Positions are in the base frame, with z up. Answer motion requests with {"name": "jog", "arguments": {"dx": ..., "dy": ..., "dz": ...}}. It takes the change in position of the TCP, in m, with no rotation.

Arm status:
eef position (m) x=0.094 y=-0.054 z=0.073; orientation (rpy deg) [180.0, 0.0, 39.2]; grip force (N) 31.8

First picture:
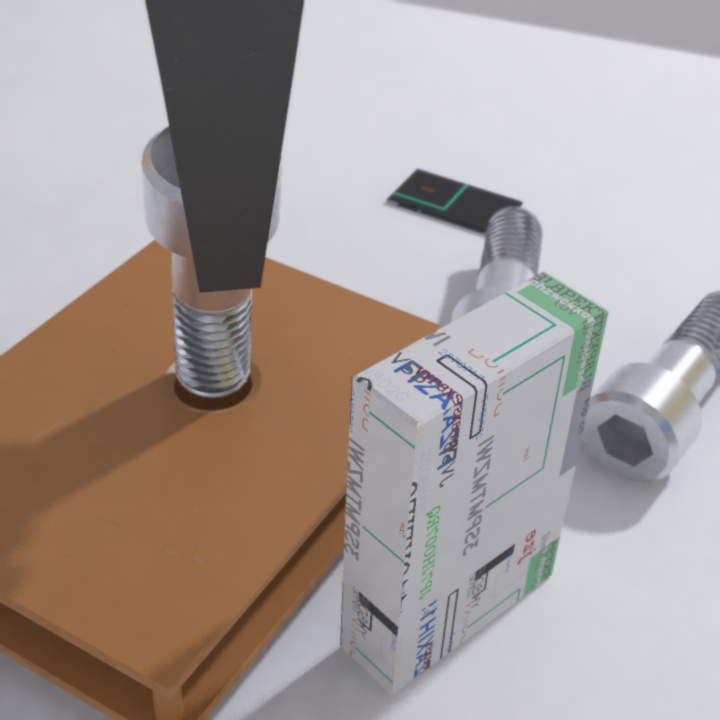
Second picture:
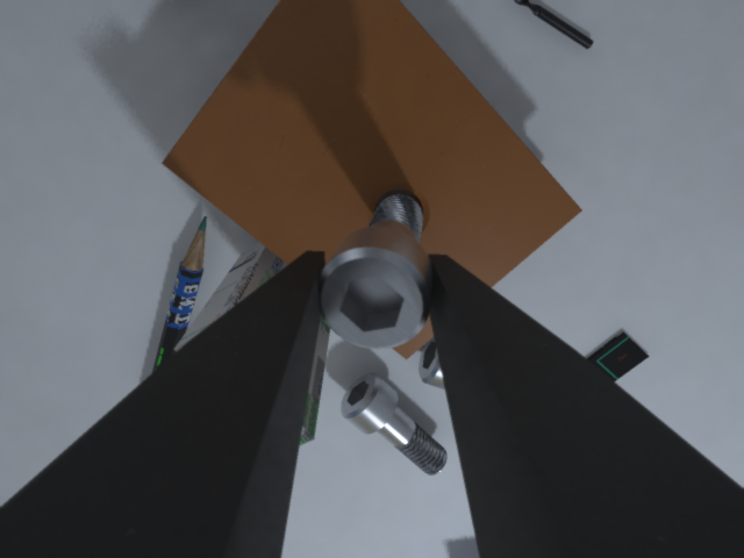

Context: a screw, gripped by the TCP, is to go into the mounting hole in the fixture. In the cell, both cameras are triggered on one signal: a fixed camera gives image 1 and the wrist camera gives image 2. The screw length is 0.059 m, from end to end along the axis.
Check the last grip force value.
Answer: 31.8 N
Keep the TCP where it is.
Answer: {"name": "jog", "arguments": {"dx": 0.000, "dy": 0.000, "dz": 0.000}}
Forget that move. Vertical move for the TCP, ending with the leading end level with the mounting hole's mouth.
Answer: {"name": "jog", "arguments": {"dx": 0.000, "dy": 0.000, "dz": -0.003}}
